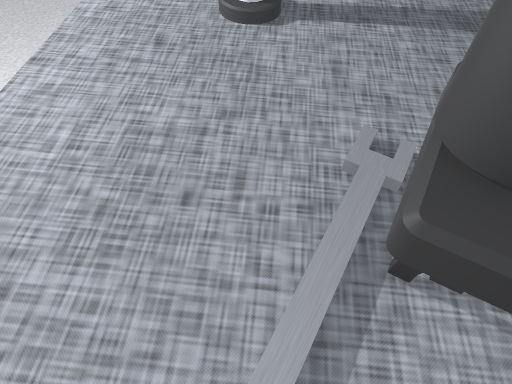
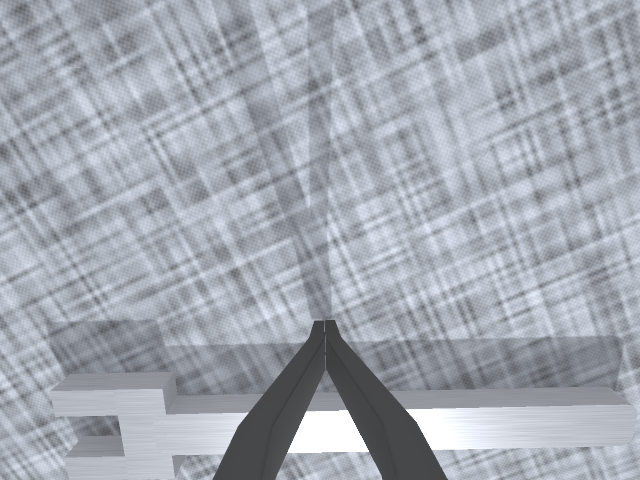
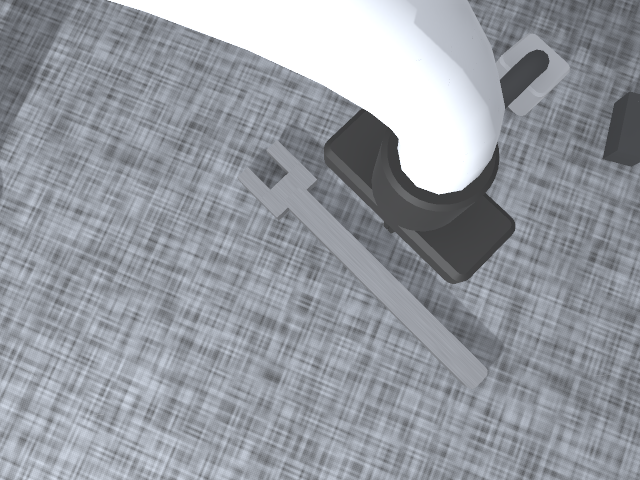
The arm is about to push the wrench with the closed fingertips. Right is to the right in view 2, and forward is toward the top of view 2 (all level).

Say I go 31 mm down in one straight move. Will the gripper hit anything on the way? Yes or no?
Yes
